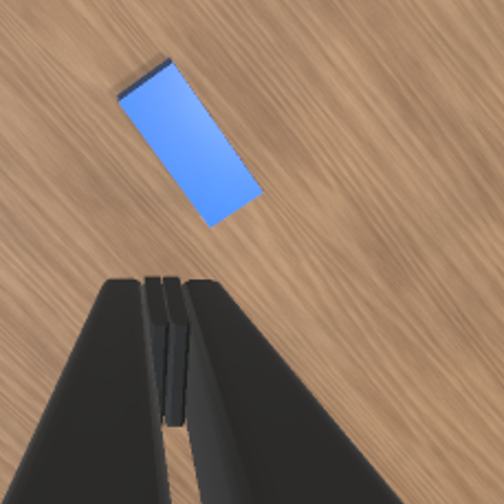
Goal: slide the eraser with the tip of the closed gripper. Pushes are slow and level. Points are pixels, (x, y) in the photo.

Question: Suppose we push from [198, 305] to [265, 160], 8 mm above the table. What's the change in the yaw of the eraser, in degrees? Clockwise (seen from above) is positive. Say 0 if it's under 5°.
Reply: -37
